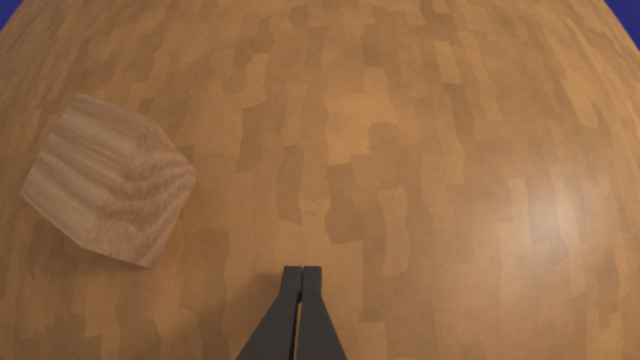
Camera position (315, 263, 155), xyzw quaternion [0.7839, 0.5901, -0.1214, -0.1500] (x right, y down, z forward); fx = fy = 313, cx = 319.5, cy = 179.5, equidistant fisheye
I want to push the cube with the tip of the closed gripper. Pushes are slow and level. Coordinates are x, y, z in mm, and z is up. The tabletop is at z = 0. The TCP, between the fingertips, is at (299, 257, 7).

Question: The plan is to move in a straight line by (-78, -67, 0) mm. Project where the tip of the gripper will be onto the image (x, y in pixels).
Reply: (157, 164)

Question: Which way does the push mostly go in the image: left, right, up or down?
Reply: left

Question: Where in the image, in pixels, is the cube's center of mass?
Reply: (110, 183)

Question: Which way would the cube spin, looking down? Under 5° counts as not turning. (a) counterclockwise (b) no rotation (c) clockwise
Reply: a
